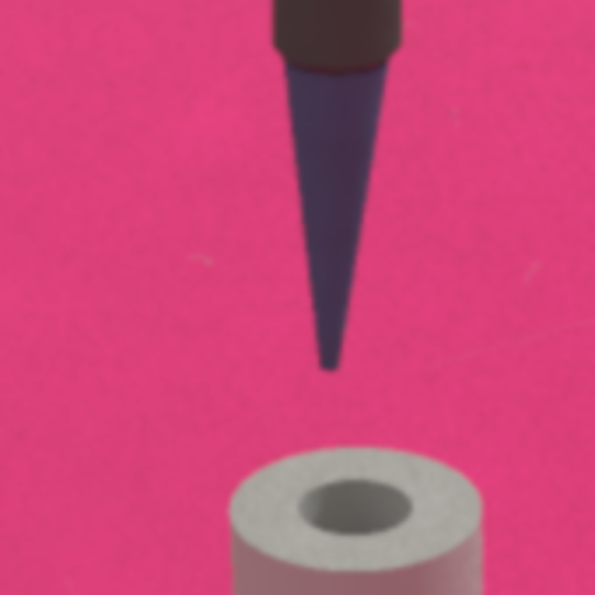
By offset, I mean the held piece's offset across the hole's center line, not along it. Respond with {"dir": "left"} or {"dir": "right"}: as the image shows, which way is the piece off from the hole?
{"dir": "left"}

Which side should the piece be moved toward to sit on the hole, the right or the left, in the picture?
right

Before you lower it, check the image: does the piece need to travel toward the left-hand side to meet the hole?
No

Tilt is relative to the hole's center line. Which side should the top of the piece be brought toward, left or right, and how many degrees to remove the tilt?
Left, 2°

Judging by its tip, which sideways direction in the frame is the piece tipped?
Left

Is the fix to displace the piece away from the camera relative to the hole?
No

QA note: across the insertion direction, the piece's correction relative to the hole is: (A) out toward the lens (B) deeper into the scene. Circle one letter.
A
